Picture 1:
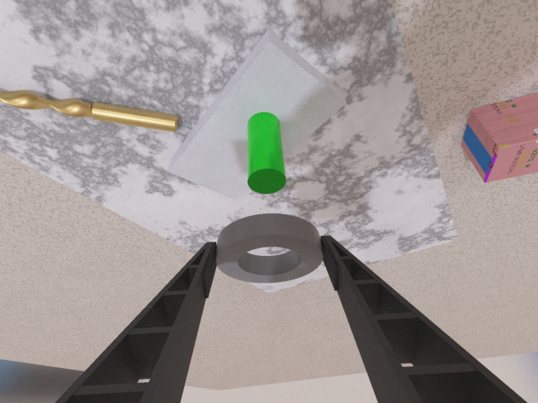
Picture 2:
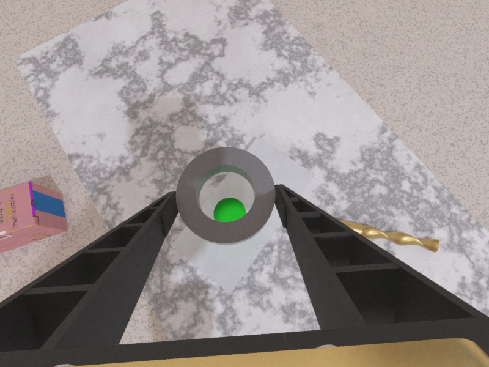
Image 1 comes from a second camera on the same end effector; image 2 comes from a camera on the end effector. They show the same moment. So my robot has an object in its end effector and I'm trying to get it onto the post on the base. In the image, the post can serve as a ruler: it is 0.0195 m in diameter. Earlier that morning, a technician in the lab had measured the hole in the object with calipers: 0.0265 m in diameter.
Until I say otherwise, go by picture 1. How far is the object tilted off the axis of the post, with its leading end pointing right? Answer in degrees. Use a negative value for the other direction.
0
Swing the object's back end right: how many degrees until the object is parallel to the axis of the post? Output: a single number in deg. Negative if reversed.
0
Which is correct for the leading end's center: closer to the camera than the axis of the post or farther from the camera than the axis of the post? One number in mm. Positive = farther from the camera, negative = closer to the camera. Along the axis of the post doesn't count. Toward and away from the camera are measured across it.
1.3
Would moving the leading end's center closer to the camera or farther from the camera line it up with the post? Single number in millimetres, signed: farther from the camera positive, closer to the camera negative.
-1.3
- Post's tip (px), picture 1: (266, 181)
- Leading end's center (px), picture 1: (268, 242)
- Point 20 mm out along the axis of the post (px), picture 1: (268, 214)
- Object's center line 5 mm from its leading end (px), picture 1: (269, 252)
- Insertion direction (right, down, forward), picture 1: [-0.05, -0.79, 0.61]
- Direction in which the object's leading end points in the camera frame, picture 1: [-0.04, -0.80, 0.60]
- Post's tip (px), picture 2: (229, 213)
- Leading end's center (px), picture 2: (227, 197)
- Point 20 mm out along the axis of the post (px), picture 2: (227, 206)
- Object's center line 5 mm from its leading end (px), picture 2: (226, 195)
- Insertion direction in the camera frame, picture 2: [0.01, 0.28, 0.96]
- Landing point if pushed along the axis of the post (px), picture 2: (230, 211)
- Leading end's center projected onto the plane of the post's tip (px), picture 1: (265, 183)
